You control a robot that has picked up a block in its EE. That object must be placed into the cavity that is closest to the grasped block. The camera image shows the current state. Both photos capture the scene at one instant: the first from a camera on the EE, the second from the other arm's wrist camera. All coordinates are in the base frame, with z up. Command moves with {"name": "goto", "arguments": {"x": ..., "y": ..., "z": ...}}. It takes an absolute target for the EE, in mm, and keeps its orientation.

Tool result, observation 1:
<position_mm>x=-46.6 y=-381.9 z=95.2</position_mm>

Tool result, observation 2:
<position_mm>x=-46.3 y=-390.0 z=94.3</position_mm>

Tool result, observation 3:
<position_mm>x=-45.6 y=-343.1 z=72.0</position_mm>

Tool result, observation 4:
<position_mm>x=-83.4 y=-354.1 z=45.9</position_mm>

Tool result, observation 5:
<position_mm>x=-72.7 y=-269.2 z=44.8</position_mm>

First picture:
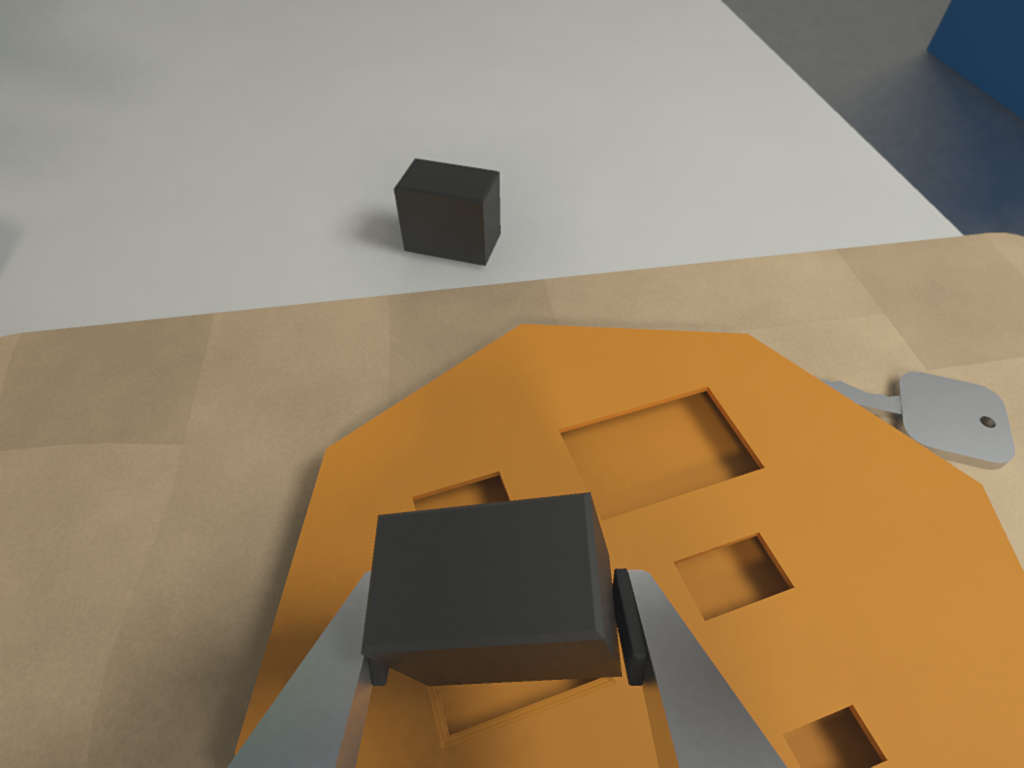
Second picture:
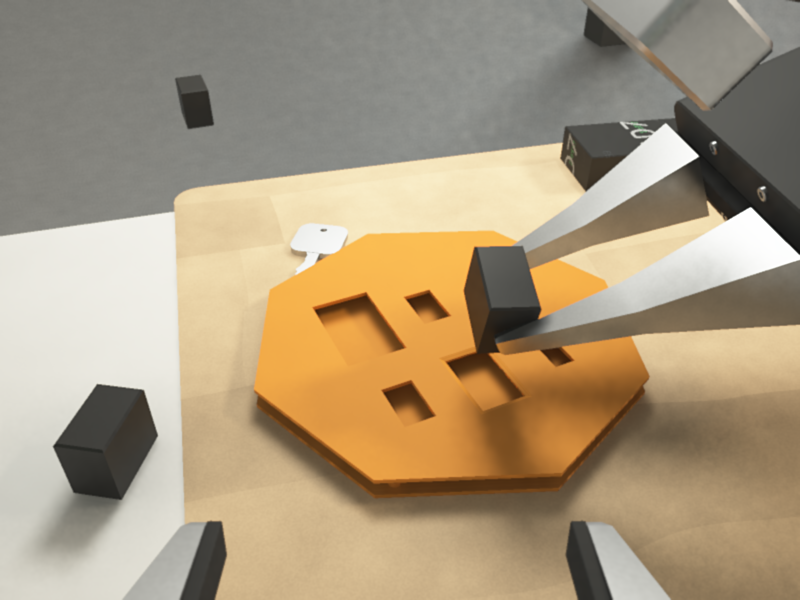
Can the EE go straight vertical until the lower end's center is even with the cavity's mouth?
{"name": "goto", "arguments": {"x": -72.7, "y": -269.2, "z": 17.5}}

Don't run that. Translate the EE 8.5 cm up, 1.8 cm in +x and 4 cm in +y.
{"name": "goto", "arguments": {"x": -54.7, "y": -229.2, "z": 129.8}}
